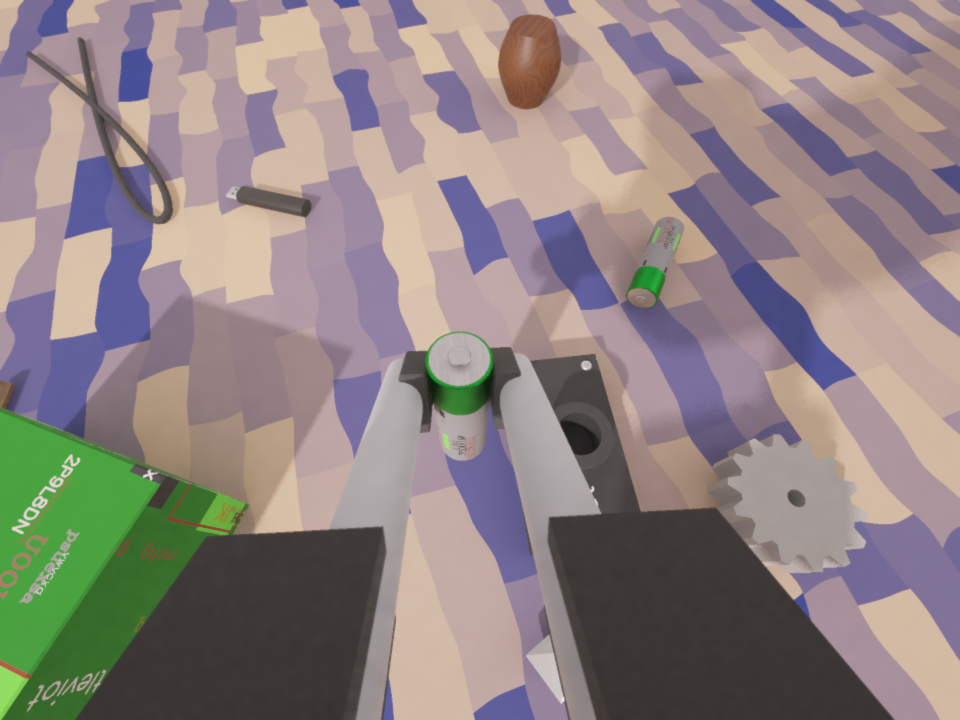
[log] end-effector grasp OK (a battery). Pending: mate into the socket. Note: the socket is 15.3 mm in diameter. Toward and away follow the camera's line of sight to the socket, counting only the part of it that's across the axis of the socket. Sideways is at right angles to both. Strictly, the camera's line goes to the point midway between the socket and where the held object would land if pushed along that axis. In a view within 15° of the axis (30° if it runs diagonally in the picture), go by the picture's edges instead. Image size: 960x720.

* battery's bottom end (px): [462, 438]
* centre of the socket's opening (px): [579, 433]
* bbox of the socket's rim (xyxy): [557, 412, 601, 455]
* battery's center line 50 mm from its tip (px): [459, 358]
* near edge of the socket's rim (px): [573, 453]
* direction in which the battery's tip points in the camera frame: [-0.01, 0.49, 0.87]
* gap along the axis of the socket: 13 mm
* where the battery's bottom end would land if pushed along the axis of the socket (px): [463, 450]
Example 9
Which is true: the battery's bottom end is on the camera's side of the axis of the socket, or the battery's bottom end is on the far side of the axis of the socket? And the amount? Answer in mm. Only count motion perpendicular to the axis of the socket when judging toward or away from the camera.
camera's side, 20 mm
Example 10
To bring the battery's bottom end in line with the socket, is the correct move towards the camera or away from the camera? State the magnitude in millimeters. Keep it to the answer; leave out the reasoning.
away, 20 mm
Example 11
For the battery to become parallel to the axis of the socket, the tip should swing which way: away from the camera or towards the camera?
away
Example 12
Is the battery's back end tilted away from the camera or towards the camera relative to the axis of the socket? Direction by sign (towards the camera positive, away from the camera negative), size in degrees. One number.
-2
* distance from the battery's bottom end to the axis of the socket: 40 mm
